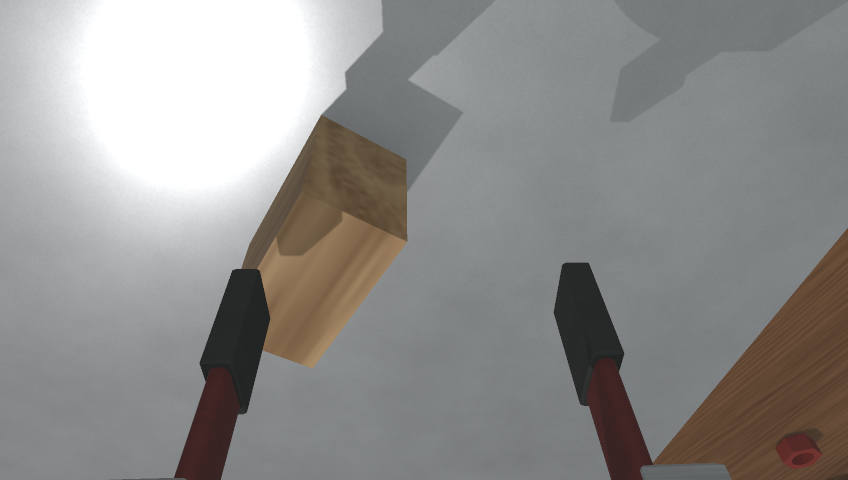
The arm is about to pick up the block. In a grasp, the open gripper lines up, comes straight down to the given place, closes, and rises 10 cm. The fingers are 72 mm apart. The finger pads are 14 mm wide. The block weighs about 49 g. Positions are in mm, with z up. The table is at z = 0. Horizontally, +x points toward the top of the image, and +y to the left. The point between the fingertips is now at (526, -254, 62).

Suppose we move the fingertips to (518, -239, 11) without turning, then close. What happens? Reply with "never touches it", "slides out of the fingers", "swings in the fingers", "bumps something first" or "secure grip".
secure grip

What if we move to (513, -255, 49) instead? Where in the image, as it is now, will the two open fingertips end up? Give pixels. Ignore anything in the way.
(284, 297) and (542, 291)

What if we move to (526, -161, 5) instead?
(5, 179) and (232, 175)

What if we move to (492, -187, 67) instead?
(34, 405) and (300, 398)

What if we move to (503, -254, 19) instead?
(301, 257) and (520, 252)

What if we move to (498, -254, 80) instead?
(268, 424) and (555, 417)

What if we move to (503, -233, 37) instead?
(221, 297) and (459, 292)

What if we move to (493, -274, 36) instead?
(359, 314) and (586, 309)

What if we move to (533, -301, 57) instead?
(453, 255) and (740, 249)
